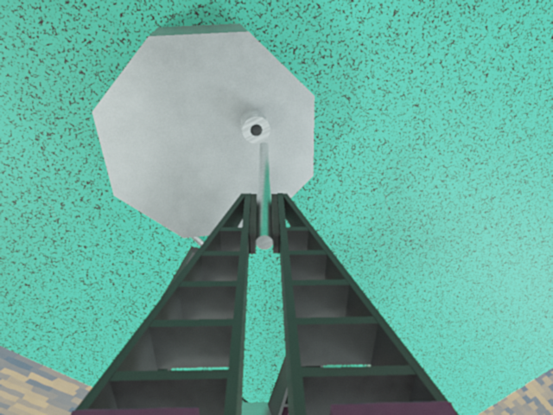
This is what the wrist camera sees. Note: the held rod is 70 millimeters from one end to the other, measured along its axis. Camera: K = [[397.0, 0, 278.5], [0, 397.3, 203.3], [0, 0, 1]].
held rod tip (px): (263, 147)
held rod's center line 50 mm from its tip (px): (264, 205)
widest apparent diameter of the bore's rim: 13 px
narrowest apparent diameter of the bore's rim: 12 px
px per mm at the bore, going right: 2.2
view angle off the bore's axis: 19°
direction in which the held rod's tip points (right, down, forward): [-0.03, -0.48, 0.88]
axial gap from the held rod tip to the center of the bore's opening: 22.3 mm
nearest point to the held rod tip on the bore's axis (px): (262, 147)
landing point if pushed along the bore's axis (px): (257, 130)
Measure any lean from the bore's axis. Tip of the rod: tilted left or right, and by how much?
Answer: Right by 7°
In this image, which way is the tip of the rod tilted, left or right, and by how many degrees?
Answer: Right, 7 degrees
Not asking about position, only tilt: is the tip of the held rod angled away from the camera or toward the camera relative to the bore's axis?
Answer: away
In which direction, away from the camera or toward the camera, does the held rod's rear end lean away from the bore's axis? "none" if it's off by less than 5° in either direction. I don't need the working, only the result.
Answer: none
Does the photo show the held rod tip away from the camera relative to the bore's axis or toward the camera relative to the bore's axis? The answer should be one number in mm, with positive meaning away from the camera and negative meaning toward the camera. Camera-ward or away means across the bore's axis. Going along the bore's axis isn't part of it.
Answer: 0.2
